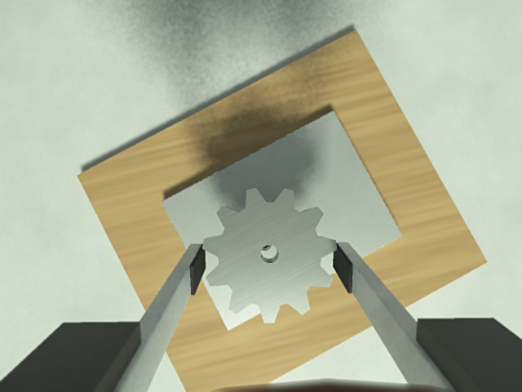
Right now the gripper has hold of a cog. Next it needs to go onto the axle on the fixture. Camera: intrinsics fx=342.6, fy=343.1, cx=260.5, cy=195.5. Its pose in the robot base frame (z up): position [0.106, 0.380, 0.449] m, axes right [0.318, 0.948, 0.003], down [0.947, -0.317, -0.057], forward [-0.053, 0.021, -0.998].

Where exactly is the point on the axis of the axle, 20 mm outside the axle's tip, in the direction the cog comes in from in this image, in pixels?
[265, 248]
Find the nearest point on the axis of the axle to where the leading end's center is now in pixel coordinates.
[265, 245]
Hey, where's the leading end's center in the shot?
[268, 250]
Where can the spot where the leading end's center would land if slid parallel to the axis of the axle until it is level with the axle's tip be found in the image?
[268, 248]
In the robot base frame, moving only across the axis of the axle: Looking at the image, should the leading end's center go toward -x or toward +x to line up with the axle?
-x
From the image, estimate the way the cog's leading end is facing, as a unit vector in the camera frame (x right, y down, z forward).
[0.00, 0.06, 1.00]
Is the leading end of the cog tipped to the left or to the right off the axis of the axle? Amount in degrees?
0 degrees
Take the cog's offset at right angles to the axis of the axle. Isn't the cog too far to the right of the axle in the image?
Yes
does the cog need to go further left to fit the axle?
yes
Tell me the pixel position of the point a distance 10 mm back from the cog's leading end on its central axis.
[269, 252]
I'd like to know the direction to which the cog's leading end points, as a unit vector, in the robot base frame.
[0.00, 0.00, -1.00]
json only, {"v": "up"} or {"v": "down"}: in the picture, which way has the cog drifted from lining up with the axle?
{"v": "down"}
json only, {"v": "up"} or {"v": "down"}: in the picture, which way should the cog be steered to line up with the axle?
{"v": "up"}
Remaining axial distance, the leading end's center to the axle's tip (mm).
Hard to tell when looking along the axis: roughly 0 to 13 mm. A look from the side would settle it.
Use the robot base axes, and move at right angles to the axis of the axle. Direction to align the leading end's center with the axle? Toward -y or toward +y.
-y
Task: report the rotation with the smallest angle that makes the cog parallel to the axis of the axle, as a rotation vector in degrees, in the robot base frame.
[0, 0, 0]
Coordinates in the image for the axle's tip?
[264, 244]
